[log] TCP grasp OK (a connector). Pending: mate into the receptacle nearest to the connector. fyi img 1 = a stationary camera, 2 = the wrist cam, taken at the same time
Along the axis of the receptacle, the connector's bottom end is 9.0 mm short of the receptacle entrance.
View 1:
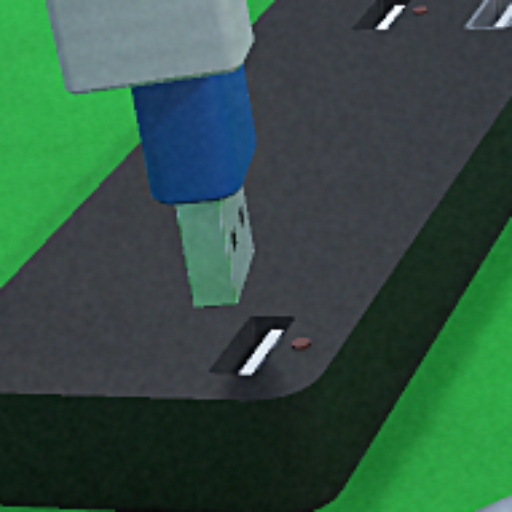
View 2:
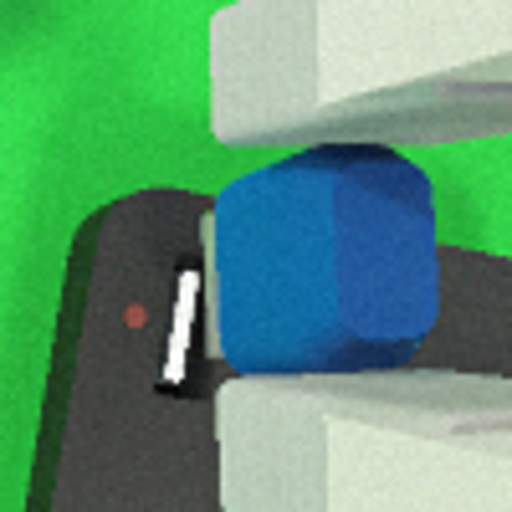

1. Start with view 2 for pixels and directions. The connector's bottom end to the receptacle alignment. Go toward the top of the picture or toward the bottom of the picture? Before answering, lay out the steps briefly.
Tip at (230, 286), receptacle at (194, 327)
Gap along the axis ≈ 9.0 mm
Pushed straight in, it lands at (202, 290)
Its miss has a component of 36.8 px toward the top of the picture
Scale that way ≈ 11.42 px/mm
Offset = 36.8 / 11.42 = 3.2 mm
Answer: down

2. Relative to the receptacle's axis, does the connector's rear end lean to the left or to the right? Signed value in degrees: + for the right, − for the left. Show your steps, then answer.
Tip at (230, 286)
30 mm back along its center line: (348, 258)
If it were straight, that would be at (349, 267)
The difference has a component of 0.9 px to the left
At about 13.89 px/mm, that's 0.9 / 13.89 = 0.1 mm
Its rear end leans asin(0.1 / 30) = 0° that way
Answer: 0

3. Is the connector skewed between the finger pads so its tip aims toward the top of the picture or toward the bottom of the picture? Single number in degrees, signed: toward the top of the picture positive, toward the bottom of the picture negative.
-4

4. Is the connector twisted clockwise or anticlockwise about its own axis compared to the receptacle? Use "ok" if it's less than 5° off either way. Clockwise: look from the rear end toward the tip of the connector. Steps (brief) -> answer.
Across its tip, its midline runs from (227, 214) to (233, 358)
Matched to the receptacle, that would run from (242, 216) to (219, 357)
So it's rolled about 12° anticlockwise
Answer: anticlockwise
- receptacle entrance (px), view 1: (252, 344)
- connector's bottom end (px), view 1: (224, 280)
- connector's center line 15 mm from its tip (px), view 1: (200, 145)
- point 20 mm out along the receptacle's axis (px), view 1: (221, 167)
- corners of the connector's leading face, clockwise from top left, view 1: (212, 255), (255, 251), (238, 305), (193, 309)
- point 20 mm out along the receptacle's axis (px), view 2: (259, 322)
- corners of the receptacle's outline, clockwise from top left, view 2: (177, 250), (234, 261), (210, 404), (153, 394)
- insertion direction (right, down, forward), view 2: [-0.29, 0.05, 0.96]
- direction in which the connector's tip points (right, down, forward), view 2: [-0.29, 0.07, 0.96]
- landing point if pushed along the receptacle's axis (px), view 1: (239, 359)
